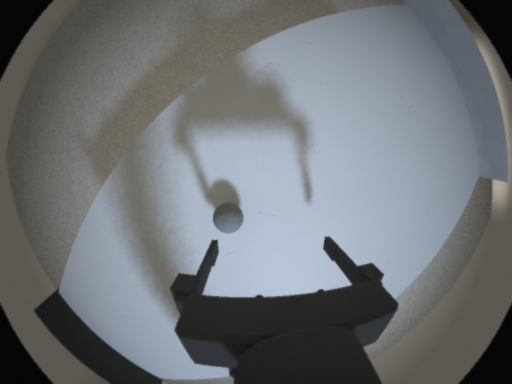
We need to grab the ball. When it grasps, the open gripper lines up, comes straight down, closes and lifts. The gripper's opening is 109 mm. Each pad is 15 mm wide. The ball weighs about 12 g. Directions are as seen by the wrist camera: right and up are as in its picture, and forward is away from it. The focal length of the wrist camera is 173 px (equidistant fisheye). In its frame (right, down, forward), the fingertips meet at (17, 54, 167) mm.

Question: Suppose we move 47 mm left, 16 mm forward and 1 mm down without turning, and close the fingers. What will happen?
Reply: The fingers miss it, and close on air.
